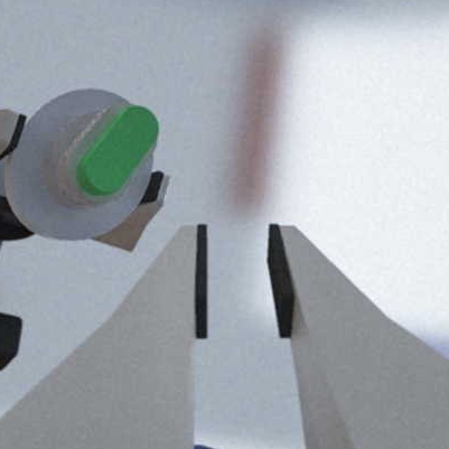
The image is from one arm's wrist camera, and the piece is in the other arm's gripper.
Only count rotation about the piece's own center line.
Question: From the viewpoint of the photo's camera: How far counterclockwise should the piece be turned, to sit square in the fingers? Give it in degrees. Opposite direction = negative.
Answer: 20
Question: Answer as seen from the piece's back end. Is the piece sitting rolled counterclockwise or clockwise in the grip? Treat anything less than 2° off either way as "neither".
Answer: Counterclockwise
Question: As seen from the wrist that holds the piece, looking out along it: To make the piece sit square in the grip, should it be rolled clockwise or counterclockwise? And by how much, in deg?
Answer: Clockwise, 20°
